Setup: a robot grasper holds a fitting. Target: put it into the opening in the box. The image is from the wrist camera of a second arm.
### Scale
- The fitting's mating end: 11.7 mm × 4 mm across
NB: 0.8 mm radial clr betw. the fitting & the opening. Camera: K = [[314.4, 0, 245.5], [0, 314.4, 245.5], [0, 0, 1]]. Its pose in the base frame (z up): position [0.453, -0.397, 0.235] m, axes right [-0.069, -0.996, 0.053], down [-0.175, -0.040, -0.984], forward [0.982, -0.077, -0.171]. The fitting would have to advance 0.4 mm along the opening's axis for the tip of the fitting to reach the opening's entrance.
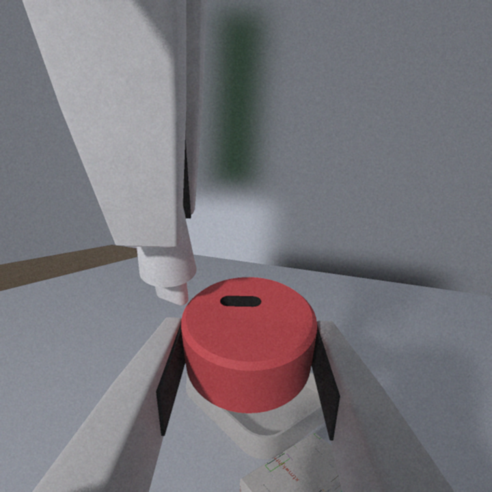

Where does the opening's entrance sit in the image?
(240, 301)

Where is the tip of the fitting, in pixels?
(172, 297)

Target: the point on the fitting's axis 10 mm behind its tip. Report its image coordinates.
(168, 272)

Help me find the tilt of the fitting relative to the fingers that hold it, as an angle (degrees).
5

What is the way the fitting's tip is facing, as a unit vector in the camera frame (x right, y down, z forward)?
[0.00, 0.85, 0.53]

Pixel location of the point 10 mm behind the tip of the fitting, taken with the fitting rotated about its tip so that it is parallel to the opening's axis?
(169, 271)

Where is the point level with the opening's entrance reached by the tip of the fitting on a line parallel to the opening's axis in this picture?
(172, 298)

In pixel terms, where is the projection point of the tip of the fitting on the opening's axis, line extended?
(240, 300)

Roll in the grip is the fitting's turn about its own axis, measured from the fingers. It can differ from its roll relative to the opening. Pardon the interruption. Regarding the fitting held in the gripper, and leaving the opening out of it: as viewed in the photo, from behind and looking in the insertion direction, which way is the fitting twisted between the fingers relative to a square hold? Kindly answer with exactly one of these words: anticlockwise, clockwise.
clockwise

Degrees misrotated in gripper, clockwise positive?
+25°

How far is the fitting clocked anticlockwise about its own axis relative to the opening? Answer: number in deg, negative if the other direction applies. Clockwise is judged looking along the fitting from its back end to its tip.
-25

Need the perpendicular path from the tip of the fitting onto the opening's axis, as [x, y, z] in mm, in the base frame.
[-2.4, -21.8, 0.6]

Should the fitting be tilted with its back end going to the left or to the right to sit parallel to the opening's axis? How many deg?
1° right

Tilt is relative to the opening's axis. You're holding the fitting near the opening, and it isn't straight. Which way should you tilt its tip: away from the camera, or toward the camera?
toward

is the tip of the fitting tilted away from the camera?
yes

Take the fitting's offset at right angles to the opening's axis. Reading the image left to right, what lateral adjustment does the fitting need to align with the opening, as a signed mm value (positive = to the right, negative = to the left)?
+21.5 mm

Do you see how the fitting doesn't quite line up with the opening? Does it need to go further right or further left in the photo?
It needs to go further right.

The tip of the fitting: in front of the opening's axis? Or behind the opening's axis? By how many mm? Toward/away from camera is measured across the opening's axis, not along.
4.2 mm behind

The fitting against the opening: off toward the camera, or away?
away

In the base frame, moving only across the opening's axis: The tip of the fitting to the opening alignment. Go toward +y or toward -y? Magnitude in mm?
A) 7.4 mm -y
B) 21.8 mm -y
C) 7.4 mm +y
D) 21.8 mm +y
B

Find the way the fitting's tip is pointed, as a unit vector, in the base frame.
[0.38, -0.07, -0.92]
